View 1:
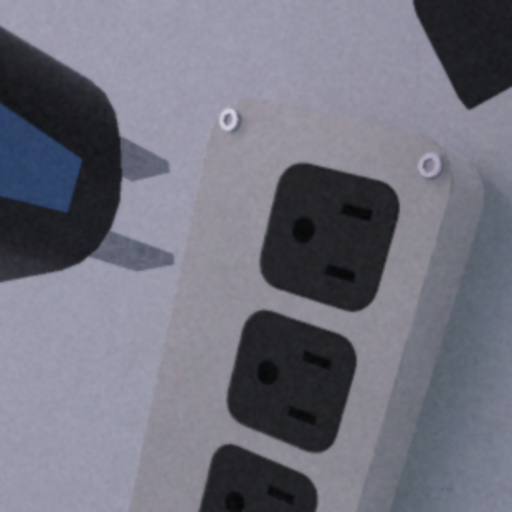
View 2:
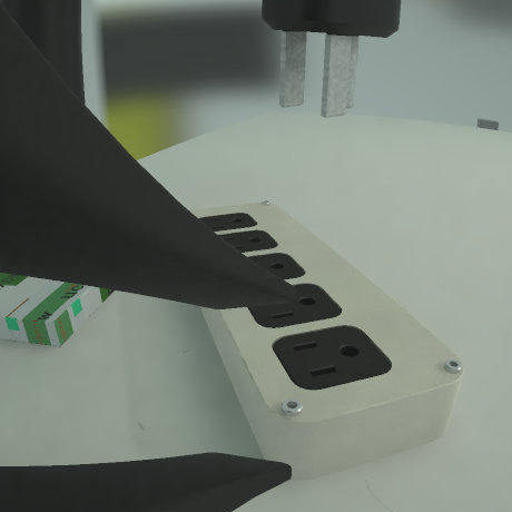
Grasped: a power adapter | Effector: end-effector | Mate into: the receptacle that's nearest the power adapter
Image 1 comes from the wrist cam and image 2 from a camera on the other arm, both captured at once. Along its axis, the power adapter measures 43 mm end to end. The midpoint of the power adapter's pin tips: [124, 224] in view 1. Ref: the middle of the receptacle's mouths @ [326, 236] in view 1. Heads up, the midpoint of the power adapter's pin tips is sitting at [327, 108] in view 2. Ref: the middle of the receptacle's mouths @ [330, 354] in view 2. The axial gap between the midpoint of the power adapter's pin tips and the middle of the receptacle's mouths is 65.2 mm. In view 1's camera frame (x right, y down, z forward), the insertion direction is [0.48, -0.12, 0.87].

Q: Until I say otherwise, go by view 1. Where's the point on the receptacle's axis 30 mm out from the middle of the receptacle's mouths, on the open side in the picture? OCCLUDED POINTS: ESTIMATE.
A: [250, 221]

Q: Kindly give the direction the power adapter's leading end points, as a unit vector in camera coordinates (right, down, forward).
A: [0.44, 0.00, 0.90]

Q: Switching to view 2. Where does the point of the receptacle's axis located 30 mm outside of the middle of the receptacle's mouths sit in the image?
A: [337, 253]

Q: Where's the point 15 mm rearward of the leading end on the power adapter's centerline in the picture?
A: [331, 45]

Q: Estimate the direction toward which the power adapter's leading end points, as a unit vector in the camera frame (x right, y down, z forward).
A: [-0.02, 0.77, 0.63]

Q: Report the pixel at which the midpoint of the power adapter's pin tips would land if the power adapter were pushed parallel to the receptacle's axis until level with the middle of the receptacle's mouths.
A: [318, 348]

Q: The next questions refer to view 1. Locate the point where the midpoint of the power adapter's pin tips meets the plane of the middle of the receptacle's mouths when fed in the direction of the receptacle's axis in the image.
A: [329, 257]

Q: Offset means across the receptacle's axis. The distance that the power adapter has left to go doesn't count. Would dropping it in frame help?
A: No

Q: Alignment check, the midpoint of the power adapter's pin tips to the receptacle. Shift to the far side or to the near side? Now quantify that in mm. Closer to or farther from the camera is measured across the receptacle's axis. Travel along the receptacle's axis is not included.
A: Far side, 1.7 mm

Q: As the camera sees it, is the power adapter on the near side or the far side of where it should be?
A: the near side

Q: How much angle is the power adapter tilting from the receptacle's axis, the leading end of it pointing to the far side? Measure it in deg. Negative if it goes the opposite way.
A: 1

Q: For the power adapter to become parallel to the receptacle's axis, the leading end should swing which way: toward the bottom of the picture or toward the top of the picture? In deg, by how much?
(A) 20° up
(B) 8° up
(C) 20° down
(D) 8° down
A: B

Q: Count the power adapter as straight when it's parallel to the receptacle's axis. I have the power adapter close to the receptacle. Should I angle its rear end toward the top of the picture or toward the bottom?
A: Bottom

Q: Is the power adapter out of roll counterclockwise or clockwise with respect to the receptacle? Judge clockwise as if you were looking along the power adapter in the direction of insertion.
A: Counterclockwise

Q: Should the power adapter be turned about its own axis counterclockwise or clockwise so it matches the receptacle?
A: Clockwise

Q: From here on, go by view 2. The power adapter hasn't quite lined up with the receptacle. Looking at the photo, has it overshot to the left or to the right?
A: It has overshot to the left.

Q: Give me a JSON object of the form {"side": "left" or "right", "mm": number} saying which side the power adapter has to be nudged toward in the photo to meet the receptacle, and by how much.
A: {"side": "right", "mm": 3.5}
